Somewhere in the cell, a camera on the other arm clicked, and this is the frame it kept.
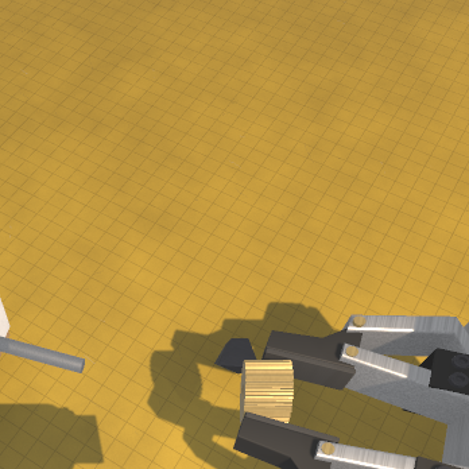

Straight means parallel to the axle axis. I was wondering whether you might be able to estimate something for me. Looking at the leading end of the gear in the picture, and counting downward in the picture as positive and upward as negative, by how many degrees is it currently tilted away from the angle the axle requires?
+15°

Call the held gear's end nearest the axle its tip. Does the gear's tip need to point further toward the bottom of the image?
No

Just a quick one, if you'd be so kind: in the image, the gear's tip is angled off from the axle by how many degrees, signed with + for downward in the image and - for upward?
+15°

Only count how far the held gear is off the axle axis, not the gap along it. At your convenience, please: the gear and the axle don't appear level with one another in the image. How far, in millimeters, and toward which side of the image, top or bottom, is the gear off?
Toward the top, 7 mm

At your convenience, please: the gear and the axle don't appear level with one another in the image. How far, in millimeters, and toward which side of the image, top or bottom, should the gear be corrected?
Toward the bottom, 7 mm

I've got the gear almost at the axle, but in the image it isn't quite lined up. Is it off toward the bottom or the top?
top

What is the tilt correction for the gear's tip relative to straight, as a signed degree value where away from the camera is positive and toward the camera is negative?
-5°

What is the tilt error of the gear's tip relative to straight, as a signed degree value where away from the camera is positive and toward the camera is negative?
+5°

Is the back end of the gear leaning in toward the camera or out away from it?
toward
